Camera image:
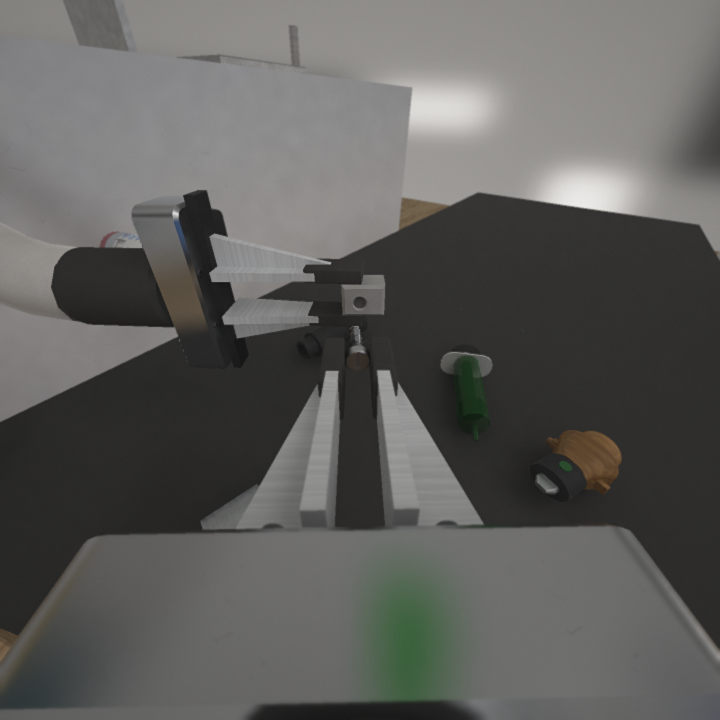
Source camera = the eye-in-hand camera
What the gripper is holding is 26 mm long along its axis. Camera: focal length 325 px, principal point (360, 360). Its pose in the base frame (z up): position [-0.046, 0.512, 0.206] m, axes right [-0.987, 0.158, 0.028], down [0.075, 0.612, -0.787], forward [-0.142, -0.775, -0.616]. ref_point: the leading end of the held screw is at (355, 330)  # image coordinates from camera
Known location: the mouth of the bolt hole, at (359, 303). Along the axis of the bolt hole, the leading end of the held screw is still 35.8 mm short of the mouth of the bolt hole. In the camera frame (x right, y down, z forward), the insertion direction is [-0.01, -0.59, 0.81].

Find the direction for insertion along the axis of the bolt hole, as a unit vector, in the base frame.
[-0.15, -0.99, -0.03]
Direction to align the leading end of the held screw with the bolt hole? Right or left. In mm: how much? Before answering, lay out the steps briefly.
Tip at (355, 330), bolt hole at (359, 303)
Gap along the axis ≈ 35.8 mm
Pushed straight in, it lands at (355, 299)
Its miss has a component of 4.7 px left
Scale that way ≈ 1.68 px/mm
Offset = 4.7 / 1.68 = 2.8 mm
Answer: right, 2.8 mm
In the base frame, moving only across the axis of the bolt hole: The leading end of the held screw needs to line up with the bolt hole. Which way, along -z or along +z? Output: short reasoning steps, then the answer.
Move right ≈ 2.8 mm, along [-0.99, 0.15, 0.04]
Move farther from the camera ≈ 2.8 mm, along [-0.03, 0.04, -1.00]
z: 2.8 × 0.04 + 2.8 × -1.0 = -2.7 mm
Answer: -z
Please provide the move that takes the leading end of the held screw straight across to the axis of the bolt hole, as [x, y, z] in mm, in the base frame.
[-2.9, 0.5, -2.7]
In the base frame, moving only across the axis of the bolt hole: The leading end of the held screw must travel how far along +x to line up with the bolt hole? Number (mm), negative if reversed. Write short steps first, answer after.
Move right ≈ 2.8 mm, along [-0.99, 0.15, 0.04]
Move farther from the camera ≈ 2.8 mm, along [-0.03, 0.04, -1.00]
x: 2.8 × -0.99 + 2.8 × -0.03 = -2.9 mm
Answer: -2.9
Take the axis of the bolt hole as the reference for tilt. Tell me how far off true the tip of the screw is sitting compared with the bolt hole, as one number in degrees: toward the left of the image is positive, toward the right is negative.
3°
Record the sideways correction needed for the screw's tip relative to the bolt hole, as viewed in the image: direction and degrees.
Right, 3°
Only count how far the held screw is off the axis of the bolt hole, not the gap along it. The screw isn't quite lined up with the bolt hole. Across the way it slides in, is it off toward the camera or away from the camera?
toward
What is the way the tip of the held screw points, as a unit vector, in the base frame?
[-0.10, -0.99, -0.04]
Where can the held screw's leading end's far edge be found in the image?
(355, 335)
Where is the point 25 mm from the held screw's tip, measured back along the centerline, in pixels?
(357, 359)
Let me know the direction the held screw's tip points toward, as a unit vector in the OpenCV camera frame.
[-0.06, -0.59, 0.81]
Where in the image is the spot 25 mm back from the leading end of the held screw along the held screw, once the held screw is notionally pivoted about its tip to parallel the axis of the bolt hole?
(355, 359)
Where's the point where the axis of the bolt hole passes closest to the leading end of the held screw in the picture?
(360, 335)
